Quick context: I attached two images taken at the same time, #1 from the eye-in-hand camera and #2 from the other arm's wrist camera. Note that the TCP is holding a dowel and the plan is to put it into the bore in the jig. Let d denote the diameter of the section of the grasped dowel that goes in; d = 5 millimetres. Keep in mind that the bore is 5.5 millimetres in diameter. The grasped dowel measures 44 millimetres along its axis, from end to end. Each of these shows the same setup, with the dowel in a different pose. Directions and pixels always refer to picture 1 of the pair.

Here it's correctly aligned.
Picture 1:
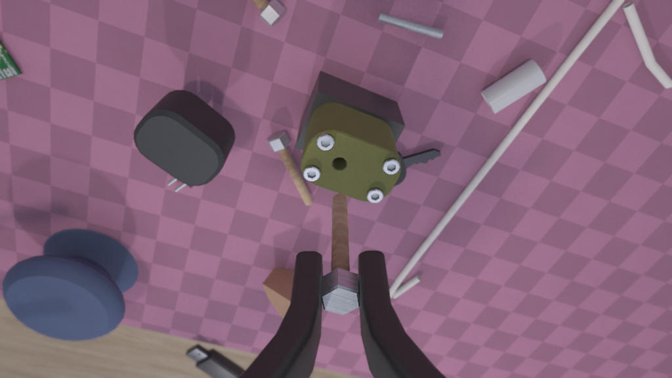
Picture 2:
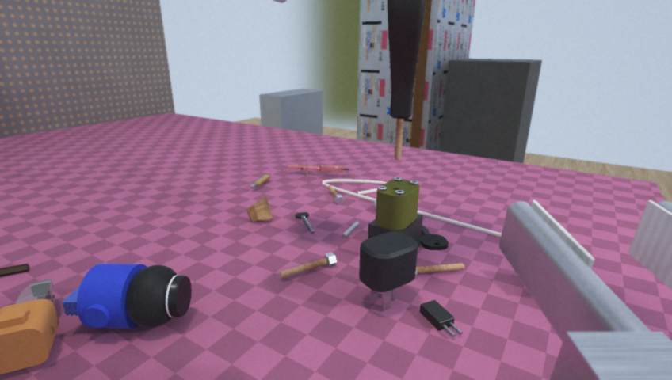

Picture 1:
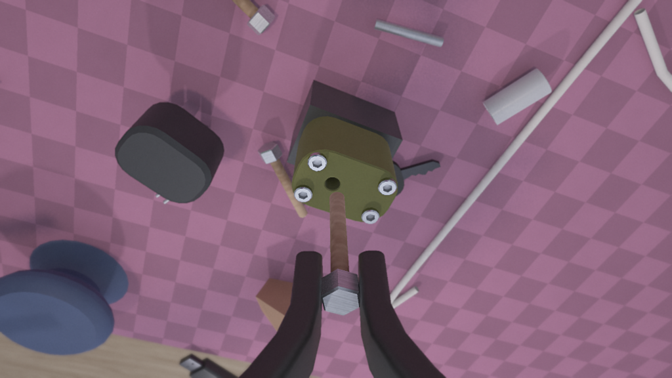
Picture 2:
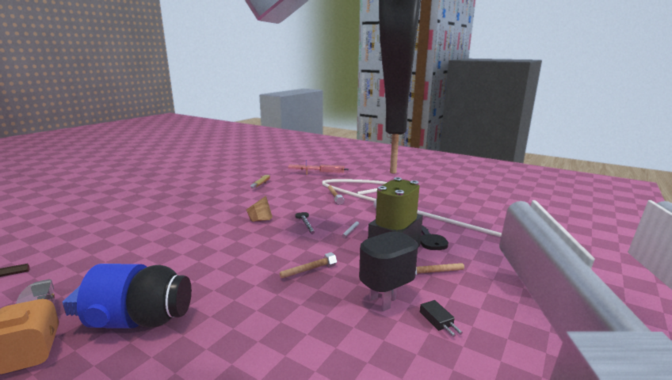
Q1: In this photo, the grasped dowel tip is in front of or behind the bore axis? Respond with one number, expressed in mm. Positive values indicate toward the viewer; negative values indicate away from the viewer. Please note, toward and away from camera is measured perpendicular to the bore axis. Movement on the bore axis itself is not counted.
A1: 3

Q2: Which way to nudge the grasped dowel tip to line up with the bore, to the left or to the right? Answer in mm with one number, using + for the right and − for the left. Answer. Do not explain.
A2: -2

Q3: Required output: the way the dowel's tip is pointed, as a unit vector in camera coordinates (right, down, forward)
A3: [-0.03, -0.56, 0.83]

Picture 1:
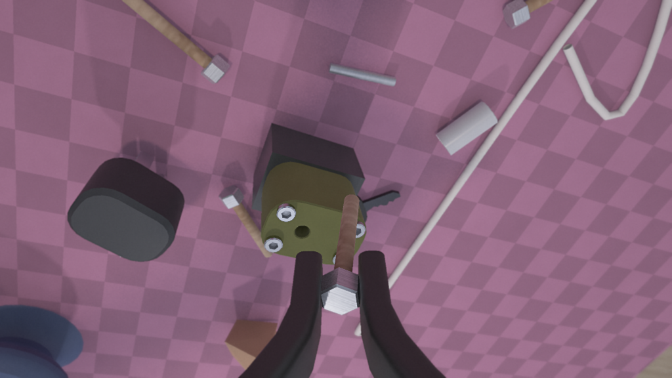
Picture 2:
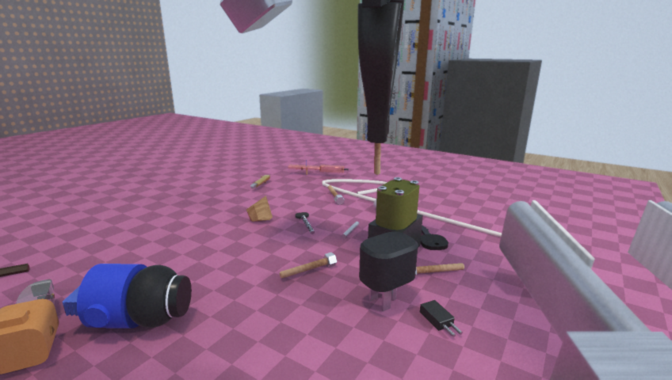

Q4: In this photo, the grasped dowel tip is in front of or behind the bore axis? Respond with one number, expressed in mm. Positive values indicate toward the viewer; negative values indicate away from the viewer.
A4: 14

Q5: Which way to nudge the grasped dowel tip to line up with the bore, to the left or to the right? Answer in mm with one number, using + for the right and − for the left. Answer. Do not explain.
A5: -19

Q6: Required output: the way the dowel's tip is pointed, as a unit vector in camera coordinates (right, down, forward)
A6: [0.09, -0.53, 0.84]

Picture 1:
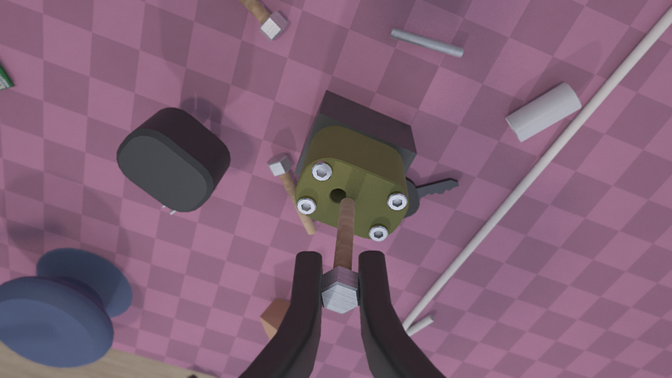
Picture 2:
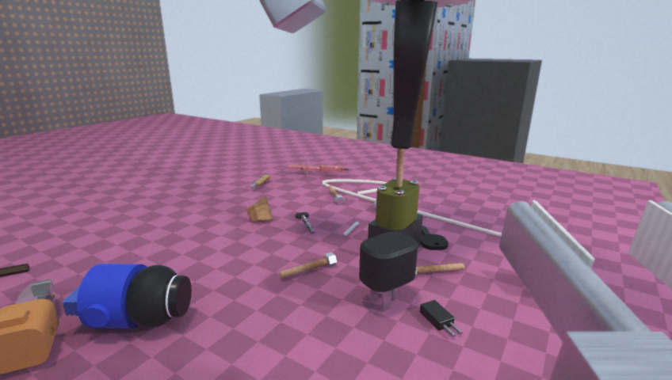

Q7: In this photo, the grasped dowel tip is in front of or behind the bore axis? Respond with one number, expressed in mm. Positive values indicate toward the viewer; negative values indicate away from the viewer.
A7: -2

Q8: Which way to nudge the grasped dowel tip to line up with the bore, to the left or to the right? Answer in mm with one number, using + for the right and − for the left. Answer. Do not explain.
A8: -3

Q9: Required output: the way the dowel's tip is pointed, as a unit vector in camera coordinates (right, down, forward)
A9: [0.06, -0.49, 0.87]
